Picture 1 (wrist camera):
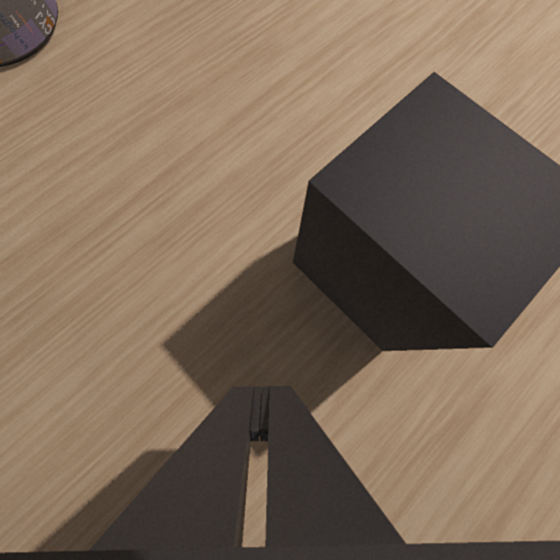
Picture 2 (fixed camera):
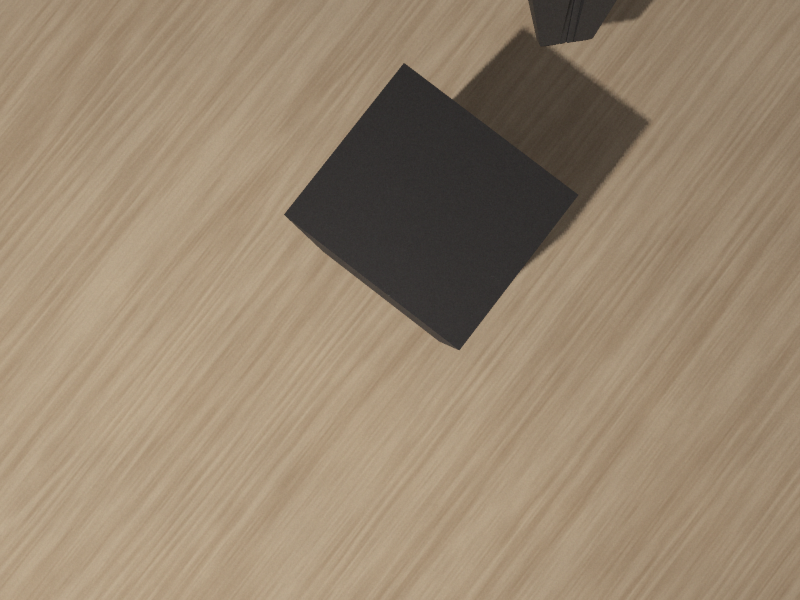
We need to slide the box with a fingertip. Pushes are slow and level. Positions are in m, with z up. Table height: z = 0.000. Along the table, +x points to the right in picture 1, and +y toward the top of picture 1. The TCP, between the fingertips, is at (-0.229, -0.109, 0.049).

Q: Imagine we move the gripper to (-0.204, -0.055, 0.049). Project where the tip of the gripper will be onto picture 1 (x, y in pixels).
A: (337, 225)

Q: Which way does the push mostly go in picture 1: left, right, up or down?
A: up

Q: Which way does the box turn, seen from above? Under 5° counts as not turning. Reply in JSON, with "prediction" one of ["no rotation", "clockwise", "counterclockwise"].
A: {"prediction": "clockwise"}

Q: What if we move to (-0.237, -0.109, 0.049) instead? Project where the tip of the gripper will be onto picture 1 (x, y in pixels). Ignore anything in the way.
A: (235, 391)

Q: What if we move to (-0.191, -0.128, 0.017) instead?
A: (360, 430)
